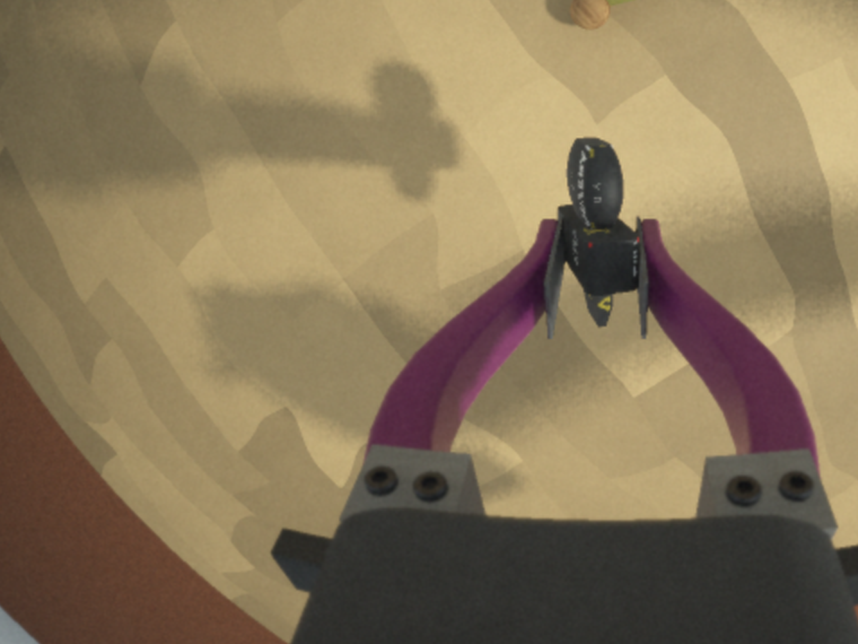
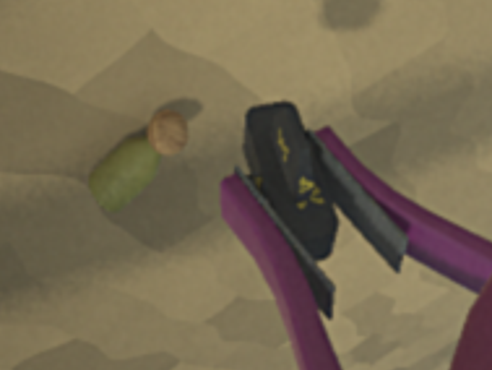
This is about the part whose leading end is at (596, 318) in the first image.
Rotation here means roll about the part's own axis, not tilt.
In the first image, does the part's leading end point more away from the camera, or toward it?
away
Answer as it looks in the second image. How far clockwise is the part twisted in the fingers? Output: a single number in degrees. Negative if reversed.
17
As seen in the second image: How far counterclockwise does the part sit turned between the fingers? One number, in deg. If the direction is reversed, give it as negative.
-17
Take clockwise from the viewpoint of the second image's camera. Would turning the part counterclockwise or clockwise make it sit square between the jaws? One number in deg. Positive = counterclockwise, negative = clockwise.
17
